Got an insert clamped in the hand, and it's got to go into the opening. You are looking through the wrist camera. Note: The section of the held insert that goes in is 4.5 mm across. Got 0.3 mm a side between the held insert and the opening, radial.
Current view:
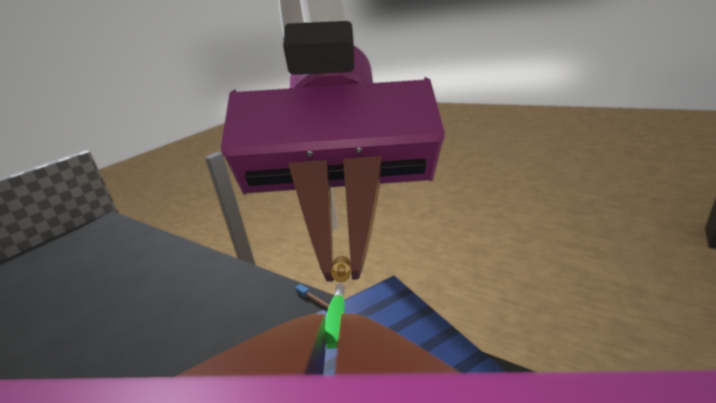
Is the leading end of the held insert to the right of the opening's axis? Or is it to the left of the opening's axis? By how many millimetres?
0.1 mm right
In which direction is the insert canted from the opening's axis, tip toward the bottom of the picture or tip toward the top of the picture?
Up
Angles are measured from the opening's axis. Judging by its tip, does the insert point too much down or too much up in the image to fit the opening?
up
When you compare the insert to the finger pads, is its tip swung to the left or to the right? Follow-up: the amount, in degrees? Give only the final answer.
1.4° right
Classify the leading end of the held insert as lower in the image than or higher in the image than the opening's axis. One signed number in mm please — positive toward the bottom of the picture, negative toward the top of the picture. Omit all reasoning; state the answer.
3.0
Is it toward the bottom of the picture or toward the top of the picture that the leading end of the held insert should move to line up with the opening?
Up
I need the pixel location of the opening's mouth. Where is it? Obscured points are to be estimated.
(341, 272)
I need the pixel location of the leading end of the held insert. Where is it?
(340, 287)
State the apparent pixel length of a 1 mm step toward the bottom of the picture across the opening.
1.7
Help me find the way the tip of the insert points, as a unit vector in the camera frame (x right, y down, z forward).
[0.00, -0.08, 1.00]
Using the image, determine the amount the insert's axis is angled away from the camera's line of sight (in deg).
17.4
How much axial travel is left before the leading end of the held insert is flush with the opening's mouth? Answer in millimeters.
Can't tell exactly from nearly end-on: probably 15 to 38 mm. A side view would settle it.
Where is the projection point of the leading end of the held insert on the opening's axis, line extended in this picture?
(340, 281)
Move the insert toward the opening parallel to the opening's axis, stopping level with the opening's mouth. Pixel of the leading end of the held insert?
(341, 277)
